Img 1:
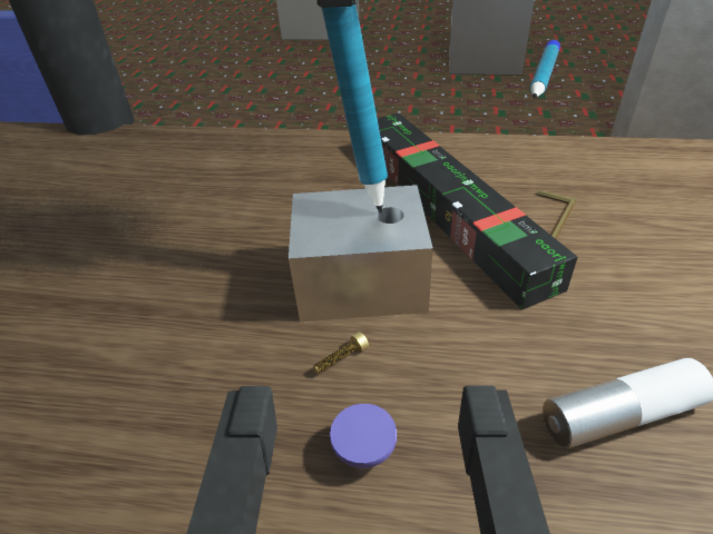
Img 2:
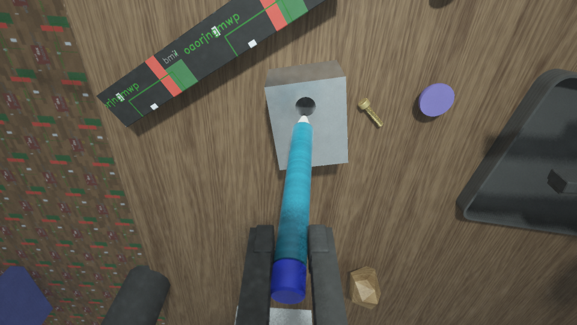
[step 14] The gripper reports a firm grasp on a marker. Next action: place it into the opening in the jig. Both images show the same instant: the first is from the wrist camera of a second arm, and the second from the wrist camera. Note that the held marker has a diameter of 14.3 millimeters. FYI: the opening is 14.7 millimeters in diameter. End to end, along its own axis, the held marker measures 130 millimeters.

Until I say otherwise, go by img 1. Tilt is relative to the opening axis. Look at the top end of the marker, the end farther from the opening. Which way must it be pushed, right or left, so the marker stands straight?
Right
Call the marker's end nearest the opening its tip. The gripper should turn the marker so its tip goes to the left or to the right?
So the tip goes to the left.
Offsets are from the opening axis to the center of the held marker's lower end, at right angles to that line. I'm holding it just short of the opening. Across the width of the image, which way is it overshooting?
To the left.
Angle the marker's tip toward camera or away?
away
